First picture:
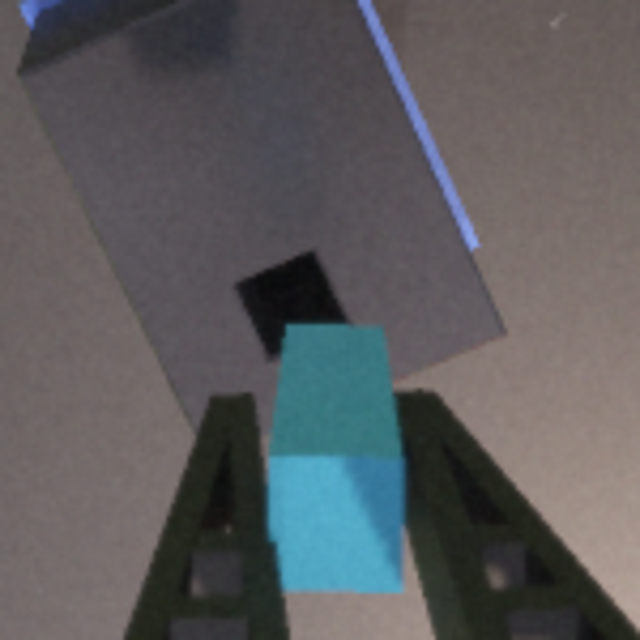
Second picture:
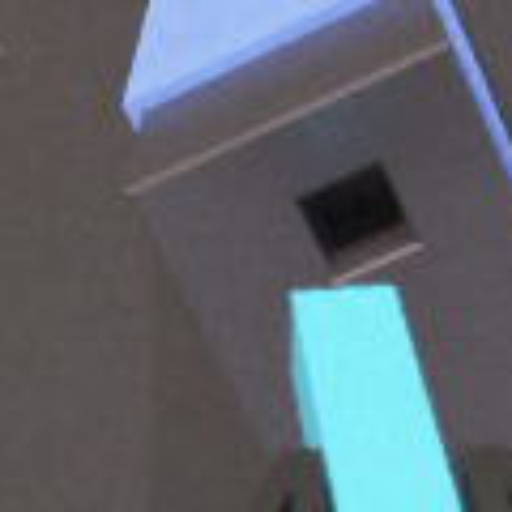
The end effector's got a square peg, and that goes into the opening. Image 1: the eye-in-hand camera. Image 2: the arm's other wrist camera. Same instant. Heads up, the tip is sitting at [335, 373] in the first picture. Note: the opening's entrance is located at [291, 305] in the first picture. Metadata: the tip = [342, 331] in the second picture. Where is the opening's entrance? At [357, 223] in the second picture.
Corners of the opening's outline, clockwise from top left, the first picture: [233, 285], [313, 250], [348, 325], [269, 359]
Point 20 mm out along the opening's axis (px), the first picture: [305, 384]
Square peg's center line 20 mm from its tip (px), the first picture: [335, 426]
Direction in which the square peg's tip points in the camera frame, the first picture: [0.10, 0.02, 1.00]
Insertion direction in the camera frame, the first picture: [0.00, -0.19, 0.98]
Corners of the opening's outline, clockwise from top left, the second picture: [296, 202], [380, 164], [417, 243], [334, 280]
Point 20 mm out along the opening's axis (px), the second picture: [368, 292]
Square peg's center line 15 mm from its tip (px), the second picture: [366, 428]
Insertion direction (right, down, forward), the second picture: [-0.01, -0.44, 0.90]
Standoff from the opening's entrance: 0.0231 m
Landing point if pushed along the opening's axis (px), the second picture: [332, 246]
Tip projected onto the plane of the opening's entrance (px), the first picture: [314, 283]
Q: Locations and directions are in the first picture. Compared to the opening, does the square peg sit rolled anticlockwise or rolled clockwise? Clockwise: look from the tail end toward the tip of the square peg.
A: Clockwise
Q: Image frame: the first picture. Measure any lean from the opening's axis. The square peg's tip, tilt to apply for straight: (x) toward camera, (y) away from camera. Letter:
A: x
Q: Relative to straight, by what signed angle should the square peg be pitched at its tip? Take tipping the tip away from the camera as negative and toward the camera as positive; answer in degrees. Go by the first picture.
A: +13°
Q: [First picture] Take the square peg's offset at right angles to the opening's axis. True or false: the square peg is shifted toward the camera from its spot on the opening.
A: True
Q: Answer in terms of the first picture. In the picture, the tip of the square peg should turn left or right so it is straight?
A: left
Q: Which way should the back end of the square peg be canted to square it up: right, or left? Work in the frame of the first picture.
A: It should be canted right.
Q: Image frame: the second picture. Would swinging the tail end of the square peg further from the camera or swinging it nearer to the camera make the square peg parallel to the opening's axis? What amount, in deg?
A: Nearer, 13 deg
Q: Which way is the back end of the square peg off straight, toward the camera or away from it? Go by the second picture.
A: Away from the camera, by 13°.
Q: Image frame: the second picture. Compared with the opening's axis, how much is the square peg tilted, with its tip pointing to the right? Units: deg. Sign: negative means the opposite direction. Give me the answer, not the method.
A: -4
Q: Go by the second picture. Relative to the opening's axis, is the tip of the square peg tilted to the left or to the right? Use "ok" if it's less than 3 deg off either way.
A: Left
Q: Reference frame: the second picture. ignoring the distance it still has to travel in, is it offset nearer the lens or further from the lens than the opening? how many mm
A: further from the lens, 2.2 mm
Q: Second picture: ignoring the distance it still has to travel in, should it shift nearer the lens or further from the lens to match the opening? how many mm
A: nearer the lens, 2.2 mm
